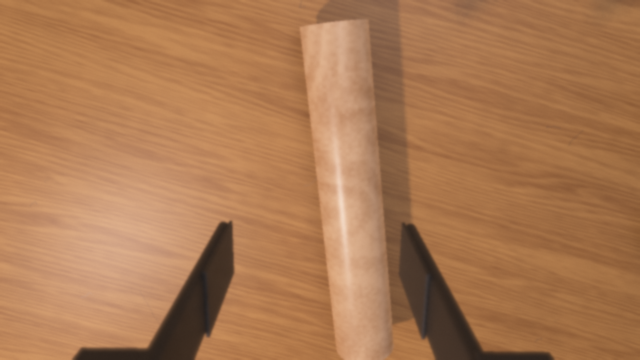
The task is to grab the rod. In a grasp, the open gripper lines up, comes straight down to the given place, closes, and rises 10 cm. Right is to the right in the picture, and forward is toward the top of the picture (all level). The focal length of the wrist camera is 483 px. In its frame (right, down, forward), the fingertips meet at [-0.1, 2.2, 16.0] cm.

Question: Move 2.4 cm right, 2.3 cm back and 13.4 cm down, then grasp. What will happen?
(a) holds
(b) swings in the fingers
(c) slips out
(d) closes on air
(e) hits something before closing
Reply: a

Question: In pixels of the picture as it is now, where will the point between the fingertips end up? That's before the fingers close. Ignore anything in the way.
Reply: [356, 195]

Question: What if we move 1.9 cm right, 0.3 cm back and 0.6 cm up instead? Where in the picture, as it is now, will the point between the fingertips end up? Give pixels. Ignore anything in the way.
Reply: [376, 264]

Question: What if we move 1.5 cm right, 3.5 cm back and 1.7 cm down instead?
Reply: [357, 314]

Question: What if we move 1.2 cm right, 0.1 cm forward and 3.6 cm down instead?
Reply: [347, 208]

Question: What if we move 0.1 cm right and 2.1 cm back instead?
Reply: [320, 304]

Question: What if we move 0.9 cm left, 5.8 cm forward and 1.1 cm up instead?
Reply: [284, 68]

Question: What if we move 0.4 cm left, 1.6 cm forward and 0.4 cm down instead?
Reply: [303, 196]

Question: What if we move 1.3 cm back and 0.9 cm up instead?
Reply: [316, 296]

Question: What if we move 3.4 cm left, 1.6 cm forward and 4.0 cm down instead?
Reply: [231, 171]
